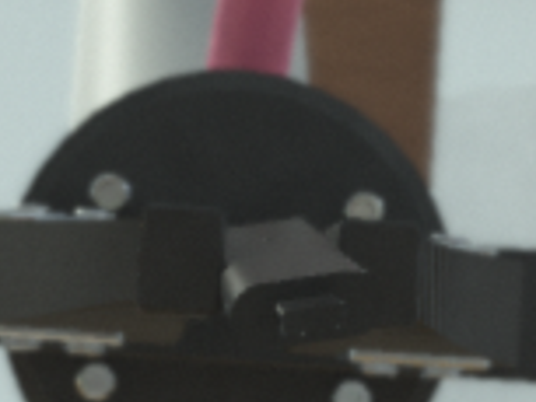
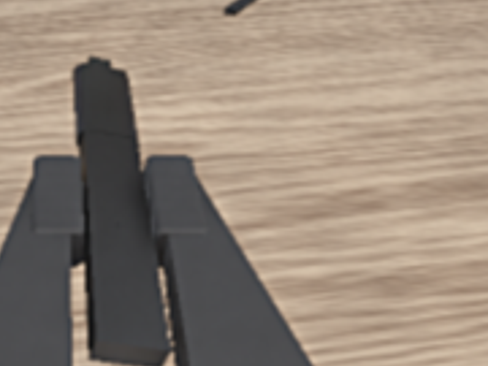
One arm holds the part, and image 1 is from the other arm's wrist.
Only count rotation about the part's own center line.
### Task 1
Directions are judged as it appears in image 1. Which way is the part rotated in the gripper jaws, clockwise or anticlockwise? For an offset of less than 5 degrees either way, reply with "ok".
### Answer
anticlockwise

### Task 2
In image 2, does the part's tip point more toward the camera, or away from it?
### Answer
away

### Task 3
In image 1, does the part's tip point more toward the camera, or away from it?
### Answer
toward
